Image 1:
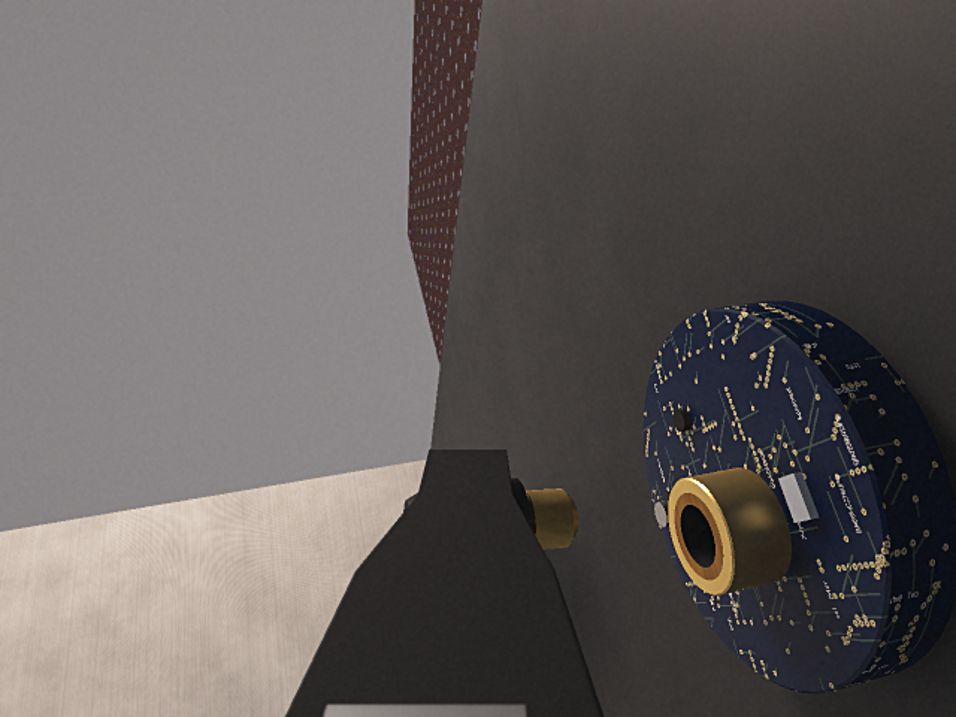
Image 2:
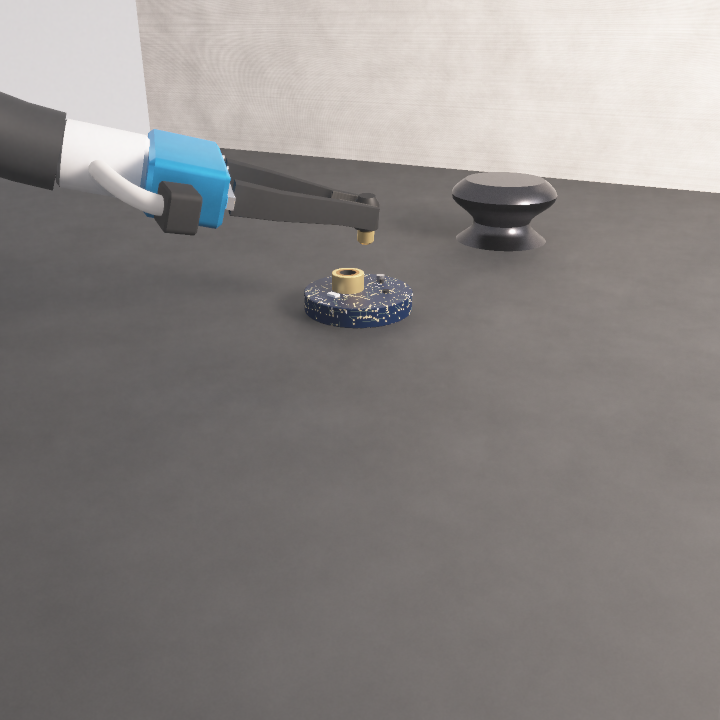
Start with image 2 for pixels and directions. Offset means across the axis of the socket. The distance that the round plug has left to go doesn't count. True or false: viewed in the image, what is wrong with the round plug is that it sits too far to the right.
True
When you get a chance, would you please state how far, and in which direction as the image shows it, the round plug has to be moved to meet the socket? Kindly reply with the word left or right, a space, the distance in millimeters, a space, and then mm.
left 15.3 mm
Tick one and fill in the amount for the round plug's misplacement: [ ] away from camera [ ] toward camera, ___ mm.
Away from camera, 0.7 mm
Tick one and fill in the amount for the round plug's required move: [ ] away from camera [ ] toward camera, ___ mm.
Toward camera, 0.7 mm
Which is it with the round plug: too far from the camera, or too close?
Too far from the camera, 0.7 mm.
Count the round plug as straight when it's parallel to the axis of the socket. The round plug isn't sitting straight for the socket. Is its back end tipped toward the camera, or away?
Toward
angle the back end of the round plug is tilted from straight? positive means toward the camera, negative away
+7°
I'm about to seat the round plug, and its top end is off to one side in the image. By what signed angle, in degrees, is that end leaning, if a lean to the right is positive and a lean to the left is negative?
2°
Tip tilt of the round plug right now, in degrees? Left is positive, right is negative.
+2°
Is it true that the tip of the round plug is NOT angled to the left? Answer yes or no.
no
